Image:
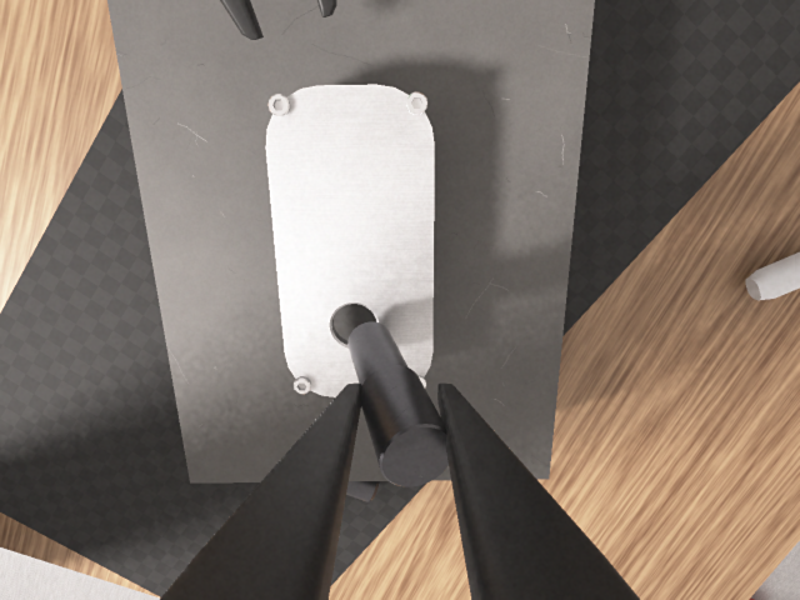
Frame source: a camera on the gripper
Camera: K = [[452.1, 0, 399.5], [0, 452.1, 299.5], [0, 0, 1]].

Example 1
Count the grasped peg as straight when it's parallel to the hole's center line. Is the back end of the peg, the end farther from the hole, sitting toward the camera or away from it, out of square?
Away from it
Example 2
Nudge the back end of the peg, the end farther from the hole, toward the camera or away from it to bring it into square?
Toward the camera
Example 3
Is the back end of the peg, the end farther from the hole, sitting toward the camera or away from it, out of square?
Away from it
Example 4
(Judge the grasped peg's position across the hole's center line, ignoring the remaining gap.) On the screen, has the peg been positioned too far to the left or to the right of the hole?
It has been positioned too far to the right.
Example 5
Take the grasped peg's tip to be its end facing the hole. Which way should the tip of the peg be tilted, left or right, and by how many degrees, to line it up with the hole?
Right, 16 degrees
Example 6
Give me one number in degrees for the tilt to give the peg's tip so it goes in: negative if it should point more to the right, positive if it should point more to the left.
-16°
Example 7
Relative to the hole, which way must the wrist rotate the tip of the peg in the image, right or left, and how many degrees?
Right, 16 degrees
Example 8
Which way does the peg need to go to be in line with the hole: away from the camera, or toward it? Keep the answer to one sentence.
It needs to go toward the camera.
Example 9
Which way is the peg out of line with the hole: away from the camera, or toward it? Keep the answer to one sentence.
It is out of line away from the camera.
